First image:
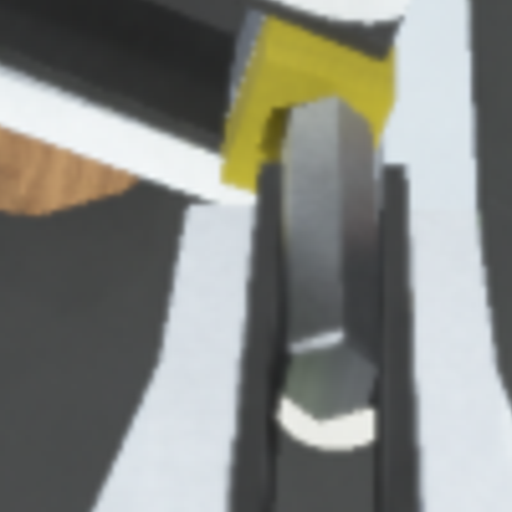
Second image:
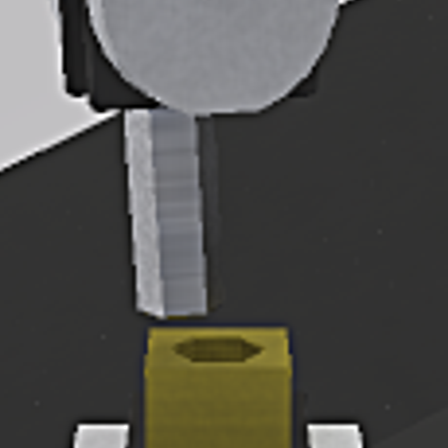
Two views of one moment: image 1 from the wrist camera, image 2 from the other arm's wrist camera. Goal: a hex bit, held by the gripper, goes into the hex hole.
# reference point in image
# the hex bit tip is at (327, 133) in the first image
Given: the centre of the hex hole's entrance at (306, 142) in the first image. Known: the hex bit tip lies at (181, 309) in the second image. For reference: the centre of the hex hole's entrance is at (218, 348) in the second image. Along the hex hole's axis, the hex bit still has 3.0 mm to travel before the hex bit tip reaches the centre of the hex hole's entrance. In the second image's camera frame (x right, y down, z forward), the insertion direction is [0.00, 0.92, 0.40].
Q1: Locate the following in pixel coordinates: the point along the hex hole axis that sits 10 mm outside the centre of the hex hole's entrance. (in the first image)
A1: (302, 212)

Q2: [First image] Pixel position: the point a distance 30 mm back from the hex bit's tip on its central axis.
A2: (330, 358)

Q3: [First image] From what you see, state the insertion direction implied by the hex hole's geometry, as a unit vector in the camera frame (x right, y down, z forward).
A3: [0.03, -0.58, 0.82]

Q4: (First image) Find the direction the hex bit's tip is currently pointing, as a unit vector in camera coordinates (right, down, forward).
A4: [0.00, -0.54, 0.84]

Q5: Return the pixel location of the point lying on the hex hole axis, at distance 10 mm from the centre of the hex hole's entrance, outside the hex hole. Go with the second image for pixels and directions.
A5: (218, 228)

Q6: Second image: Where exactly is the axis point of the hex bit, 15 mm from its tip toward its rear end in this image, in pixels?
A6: (169, 124)

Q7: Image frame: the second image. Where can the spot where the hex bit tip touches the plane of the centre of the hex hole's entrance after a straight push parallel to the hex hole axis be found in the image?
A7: (182, 345)

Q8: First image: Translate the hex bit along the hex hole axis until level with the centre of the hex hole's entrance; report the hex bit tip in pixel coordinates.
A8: (327, 113)

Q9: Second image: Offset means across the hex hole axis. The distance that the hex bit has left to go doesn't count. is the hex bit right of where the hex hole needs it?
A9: no

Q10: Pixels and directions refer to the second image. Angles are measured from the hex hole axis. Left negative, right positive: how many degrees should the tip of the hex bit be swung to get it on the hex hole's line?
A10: -3°

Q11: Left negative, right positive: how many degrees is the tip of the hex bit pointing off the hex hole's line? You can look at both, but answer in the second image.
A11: 3°

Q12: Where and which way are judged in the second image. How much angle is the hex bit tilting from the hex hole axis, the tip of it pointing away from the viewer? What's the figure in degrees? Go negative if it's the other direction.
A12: -1

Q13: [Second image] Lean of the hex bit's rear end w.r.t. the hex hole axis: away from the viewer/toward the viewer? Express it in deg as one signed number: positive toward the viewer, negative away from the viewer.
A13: -1

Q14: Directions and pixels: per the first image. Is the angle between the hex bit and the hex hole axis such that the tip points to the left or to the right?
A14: left

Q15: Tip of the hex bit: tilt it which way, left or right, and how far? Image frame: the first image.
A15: 2° to the right

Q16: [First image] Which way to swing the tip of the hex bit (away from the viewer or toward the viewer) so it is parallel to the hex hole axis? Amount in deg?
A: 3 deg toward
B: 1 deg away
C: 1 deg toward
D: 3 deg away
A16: A
